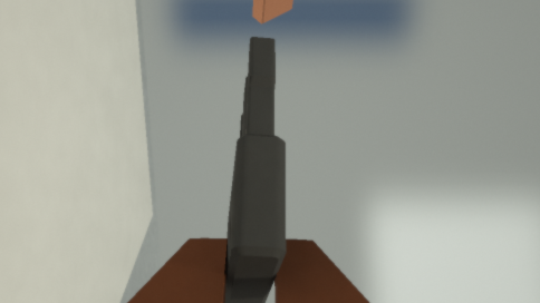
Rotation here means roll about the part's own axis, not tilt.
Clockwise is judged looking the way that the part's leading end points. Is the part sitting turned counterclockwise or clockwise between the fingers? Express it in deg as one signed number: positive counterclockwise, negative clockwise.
-4.5

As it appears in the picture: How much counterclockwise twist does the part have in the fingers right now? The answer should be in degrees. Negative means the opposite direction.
-4.5
